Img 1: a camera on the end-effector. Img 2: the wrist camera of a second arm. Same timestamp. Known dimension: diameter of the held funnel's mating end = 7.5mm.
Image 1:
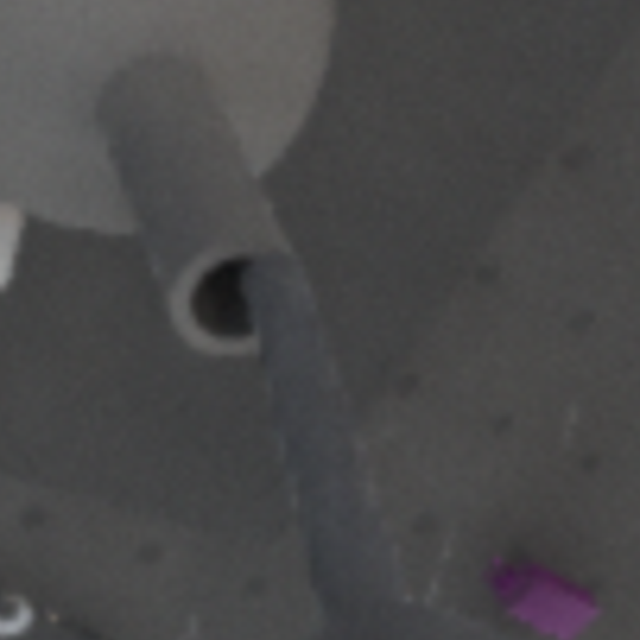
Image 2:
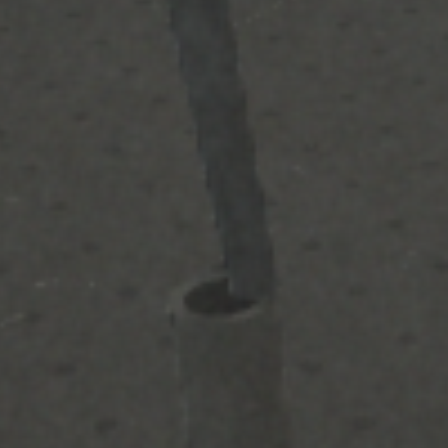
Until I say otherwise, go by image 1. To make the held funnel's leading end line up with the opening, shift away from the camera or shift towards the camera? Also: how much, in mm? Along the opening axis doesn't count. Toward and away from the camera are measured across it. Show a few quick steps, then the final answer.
Image 1: tip at (273, 279), opening at (238, 298)
Image 2: tip at (255, 288), opening at (222, 297)
Let g be the gap along the axis, d the offset away from image 1's camera, and s the offset to the right in image 1
s ≈ 3.9 mm
In image 1 it looks -0.4 mm out along the axis: 0.61 g + 0.8 d - 0.01 s = -0.4
In image 2 it looks 0.5 mm out along the axis: 0.88 g - 0.46 d - 0.12 s = 0.5
Solving: g = 0.6 mm, d = -0.9 mm
Final answer: Away, 0.9 mm

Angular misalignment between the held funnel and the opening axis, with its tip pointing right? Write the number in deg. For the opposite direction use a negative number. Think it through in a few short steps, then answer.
Tip at (273, 279)
30 mm back along its center line: (328, 475)
If it were straight, that would be at (364, 476)
The difference has a component of 32.5 px left
At about 11.73 px/mm, that's 32.5 / 11.73 = 2.8 mm
Its tail end leans asin(2.8 / 30) = 5° that way, so its tip points right
Final answer: +5

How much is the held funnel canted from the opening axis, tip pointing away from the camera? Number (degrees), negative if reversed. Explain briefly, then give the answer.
If it were straight, the held funnel would be seen about 37° from end-on
It's seen about 34° from end-on
Its tail end leans 37 - 34 = 3° towards the camera, so its tip points away from the camera
Final answer: +3

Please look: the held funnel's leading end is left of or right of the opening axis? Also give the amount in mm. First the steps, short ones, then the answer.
Tip at (273, 279), opening at (238, 298)
Gap along the axis ≈ 0.6 mm
Pushed straight in, it lands at (272, 275)
Its miss has a component of 40.4 px right
Scale that way ≈ 10.48 px/mm
Offset = 40.4 / 10.48 = 3.9 mm
Final answer: Right, 3.9 mm
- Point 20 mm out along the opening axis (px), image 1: (293, 426)
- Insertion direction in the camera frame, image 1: [-0.31, -0.70, 0.64]
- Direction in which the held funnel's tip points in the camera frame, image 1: [-0.21, -0.70, 0.68]
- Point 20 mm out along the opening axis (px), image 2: (203, 143)
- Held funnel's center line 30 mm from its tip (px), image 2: (207, 49)
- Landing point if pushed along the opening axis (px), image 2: (255, 293)

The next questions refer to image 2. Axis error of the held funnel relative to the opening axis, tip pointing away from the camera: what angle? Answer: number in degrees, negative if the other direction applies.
-4

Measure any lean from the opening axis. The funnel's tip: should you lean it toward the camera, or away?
away

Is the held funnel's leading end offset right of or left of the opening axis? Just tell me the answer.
Right

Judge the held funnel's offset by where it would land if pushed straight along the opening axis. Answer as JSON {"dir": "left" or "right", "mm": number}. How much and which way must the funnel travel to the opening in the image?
{"dir": "left", "mm": 4.0}
